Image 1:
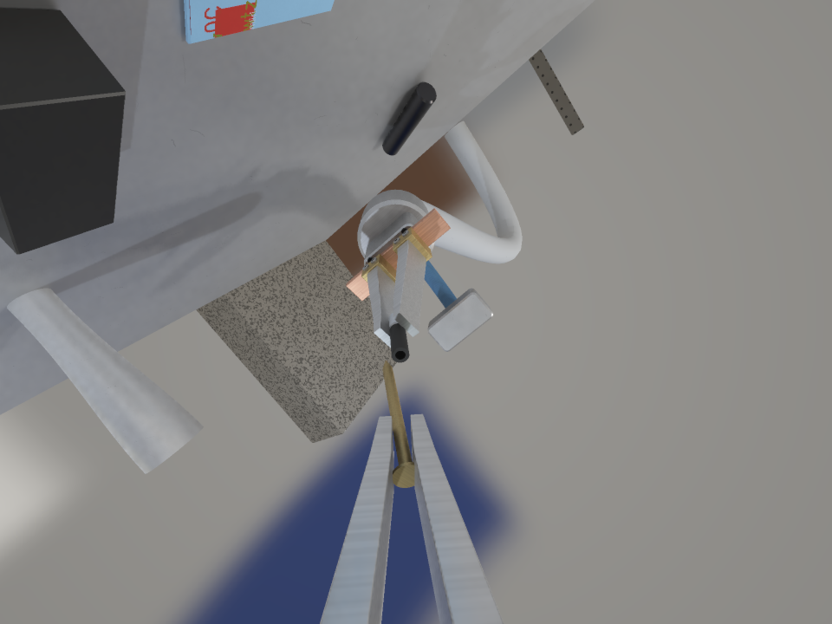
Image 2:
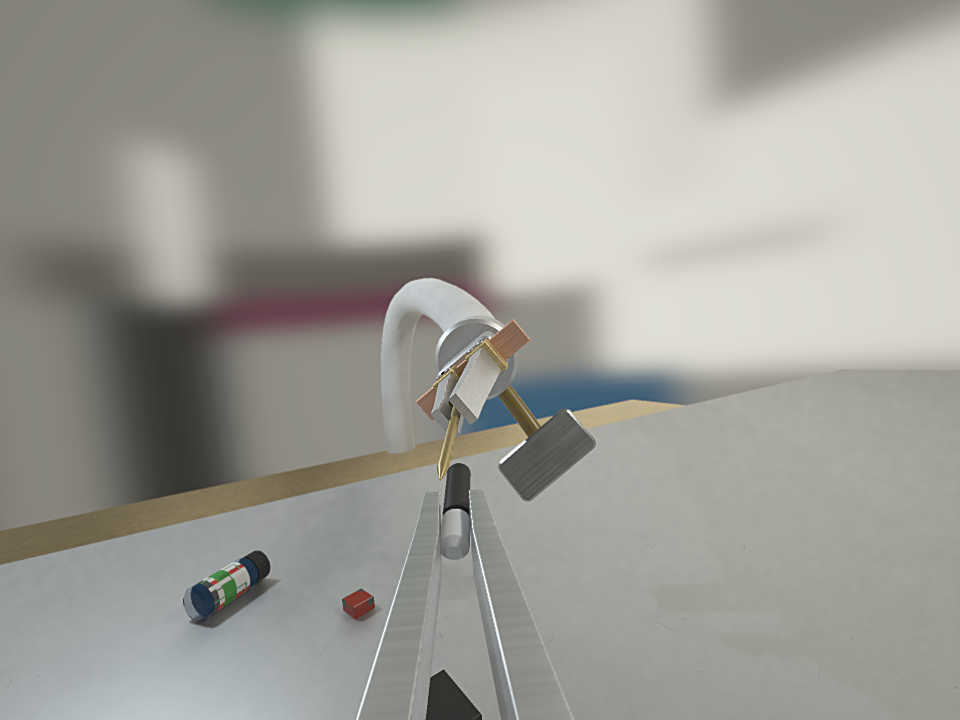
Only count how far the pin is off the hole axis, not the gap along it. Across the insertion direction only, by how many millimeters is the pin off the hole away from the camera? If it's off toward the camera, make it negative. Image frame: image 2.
+3.2 mm

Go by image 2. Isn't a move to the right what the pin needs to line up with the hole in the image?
Yes

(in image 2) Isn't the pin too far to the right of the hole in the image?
No

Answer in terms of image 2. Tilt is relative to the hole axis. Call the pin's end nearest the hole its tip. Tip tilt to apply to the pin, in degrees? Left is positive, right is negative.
-4°

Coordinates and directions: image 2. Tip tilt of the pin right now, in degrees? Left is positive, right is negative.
+4°

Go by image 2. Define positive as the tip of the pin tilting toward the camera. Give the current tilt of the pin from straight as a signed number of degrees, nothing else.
-3

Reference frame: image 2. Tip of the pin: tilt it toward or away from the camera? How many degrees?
Toward, 3°

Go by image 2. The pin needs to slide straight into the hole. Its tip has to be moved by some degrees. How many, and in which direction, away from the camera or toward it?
3 degrees, toward the camera.
